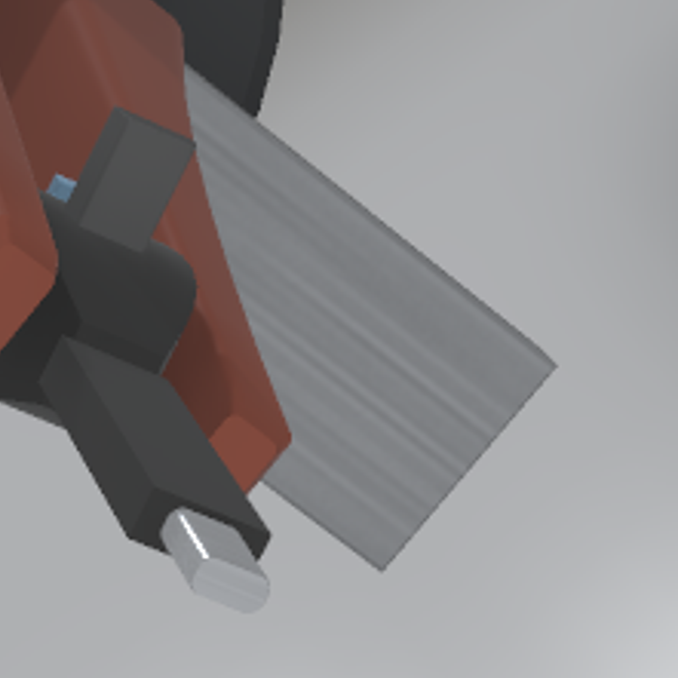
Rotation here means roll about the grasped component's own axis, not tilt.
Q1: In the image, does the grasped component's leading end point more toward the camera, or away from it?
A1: Toward
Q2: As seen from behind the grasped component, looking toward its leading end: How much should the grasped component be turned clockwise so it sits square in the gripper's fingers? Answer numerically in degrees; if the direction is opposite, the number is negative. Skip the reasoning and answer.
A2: -13.4
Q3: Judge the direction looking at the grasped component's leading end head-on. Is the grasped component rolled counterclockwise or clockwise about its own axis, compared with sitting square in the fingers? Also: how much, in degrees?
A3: 13.4 degrees counterclockwise
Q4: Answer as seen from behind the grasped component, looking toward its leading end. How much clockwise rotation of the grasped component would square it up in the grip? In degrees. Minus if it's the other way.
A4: -13.4
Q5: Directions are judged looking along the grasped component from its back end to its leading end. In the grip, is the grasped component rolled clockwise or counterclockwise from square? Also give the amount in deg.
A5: 13.4 degrees clockwise
